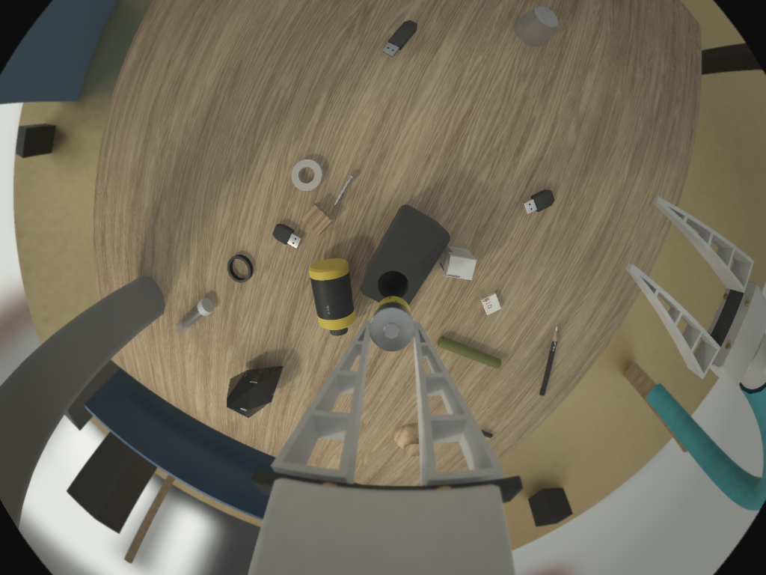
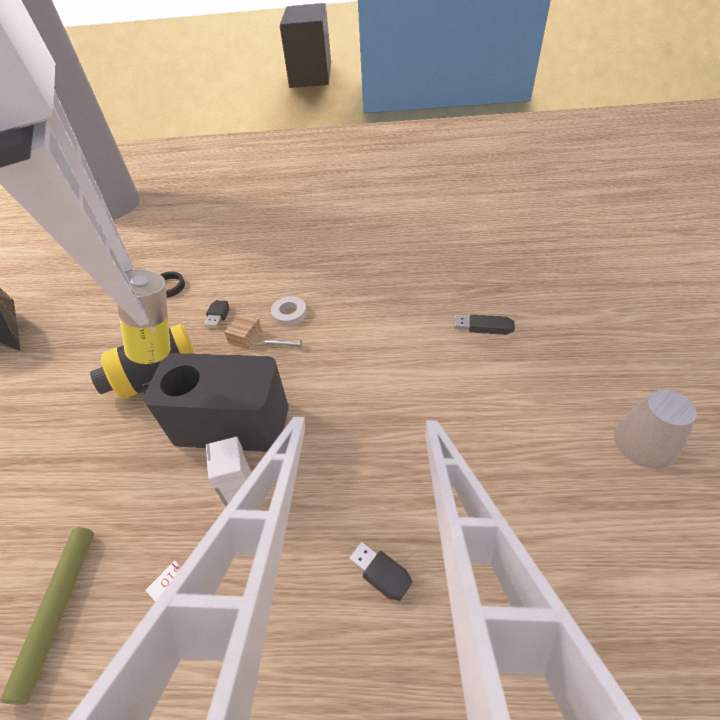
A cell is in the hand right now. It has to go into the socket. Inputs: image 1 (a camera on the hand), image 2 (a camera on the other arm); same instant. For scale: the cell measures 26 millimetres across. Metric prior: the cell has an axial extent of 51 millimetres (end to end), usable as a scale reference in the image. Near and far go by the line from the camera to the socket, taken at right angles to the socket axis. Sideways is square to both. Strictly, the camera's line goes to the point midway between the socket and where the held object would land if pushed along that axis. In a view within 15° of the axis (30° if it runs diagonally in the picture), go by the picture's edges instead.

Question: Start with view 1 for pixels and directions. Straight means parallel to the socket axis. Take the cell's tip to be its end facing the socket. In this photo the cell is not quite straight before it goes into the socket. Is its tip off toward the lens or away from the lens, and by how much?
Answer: Away from the lens, 17°

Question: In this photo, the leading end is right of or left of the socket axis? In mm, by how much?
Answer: 0 mm

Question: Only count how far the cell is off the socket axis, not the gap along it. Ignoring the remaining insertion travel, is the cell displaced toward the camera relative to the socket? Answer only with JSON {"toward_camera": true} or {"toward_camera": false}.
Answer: {"toward_camera": false}

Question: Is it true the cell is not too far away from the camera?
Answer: No
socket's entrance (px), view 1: (393, 285)
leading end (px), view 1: (393, 313)
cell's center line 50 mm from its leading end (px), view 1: (391, 330)
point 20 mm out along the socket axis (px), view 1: (392, 295)
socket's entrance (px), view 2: (180, 380)
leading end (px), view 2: (147, 349)
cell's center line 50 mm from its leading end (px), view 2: (140, 281)
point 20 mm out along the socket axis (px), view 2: (169, 361)
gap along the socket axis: 35 mm
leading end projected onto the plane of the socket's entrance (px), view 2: (168, 384)
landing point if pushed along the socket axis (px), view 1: (393, 294)

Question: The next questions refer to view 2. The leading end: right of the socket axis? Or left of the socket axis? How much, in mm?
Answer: left, 8 mm
